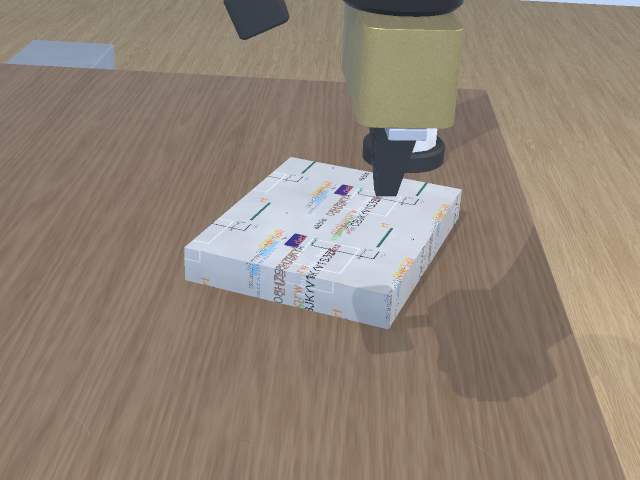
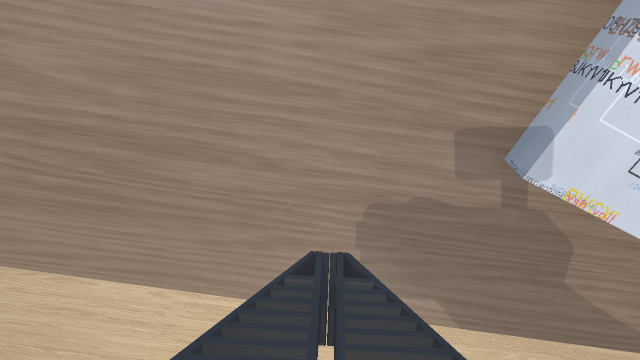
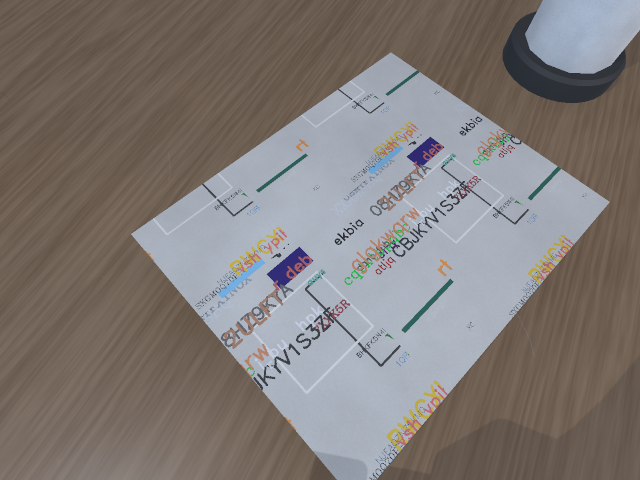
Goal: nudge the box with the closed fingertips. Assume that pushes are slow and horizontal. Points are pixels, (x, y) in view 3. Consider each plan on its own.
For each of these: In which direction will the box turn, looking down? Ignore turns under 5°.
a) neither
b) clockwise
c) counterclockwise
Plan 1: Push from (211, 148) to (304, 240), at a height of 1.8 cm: c
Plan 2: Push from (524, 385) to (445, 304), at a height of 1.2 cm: a
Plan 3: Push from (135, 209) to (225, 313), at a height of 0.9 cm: c
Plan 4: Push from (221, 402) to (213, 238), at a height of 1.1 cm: b
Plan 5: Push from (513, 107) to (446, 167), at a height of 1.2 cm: a
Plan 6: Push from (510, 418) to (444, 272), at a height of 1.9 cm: c
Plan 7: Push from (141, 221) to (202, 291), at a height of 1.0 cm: c
